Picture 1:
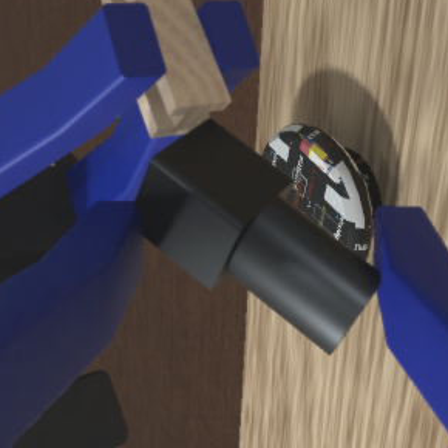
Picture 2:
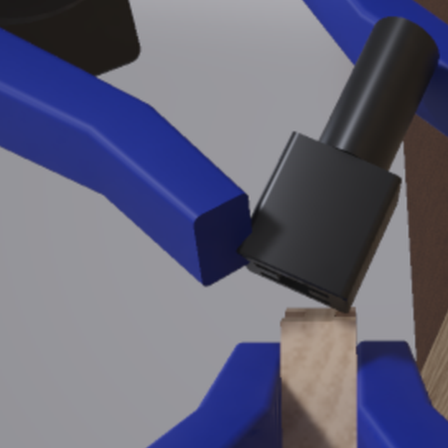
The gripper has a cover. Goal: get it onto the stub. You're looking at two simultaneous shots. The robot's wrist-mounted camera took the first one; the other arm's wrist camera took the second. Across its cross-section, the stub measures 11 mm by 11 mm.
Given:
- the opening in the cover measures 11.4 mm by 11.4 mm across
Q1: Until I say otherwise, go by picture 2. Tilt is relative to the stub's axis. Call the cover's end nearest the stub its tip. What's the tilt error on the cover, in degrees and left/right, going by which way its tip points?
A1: 26° left
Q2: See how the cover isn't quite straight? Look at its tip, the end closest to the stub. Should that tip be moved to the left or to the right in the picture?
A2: Right
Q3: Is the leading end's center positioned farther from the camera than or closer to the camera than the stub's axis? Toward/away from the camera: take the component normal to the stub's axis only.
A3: closer
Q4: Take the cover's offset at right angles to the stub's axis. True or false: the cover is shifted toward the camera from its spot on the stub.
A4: True
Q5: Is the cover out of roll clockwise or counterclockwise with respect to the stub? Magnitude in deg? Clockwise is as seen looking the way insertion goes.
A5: 4° clockwise
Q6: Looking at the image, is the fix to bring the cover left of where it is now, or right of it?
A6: The fix is to bring it right.
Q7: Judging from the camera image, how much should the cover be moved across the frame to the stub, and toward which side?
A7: 3.8 mm toward the right
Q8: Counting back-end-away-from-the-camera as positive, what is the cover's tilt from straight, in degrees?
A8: 16 degrees
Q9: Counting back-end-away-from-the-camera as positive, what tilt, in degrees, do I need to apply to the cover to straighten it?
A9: -16 degrees
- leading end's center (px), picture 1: (168, 169)
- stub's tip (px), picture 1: (191, 119)
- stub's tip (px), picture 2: (319, 314)
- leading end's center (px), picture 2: (293, 284)
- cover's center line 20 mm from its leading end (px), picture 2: (350, 163)
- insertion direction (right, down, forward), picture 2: [0.01, 1.00, 0.04]
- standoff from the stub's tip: 5.7 mm
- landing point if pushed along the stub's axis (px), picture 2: (294, 323)
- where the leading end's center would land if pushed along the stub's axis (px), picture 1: (158, 140)
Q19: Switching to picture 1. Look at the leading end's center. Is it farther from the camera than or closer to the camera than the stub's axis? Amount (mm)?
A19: 3.9 mm farther
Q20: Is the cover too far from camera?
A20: Yes
